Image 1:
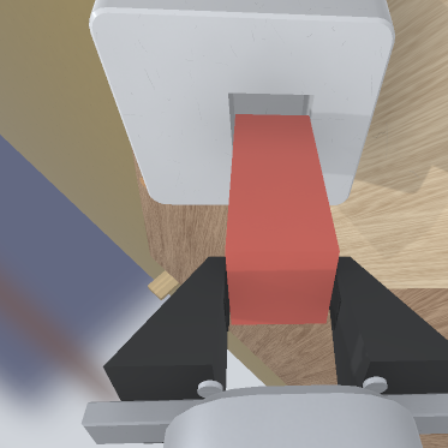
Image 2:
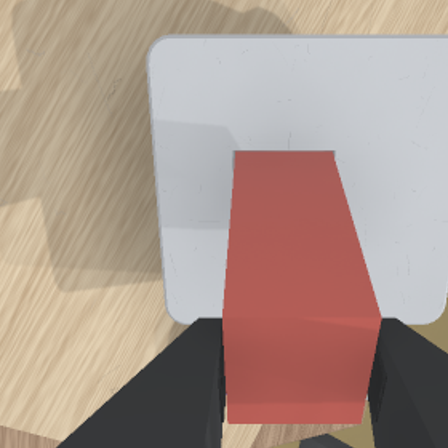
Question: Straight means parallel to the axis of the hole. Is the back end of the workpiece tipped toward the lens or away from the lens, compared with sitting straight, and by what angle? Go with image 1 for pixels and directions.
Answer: Toward the lens, 16°
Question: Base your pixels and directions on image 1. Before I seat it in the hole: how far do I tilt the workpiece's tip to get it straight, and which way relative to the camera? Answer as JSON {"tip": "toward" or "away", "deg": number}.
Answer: {"tip": "toward", "deg": 16}
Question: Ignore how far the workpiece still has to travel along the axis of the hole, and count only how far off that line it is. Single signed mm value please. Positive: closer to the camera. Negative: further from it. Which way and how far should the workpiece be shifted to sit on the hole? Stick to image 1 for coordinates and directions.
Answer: 4
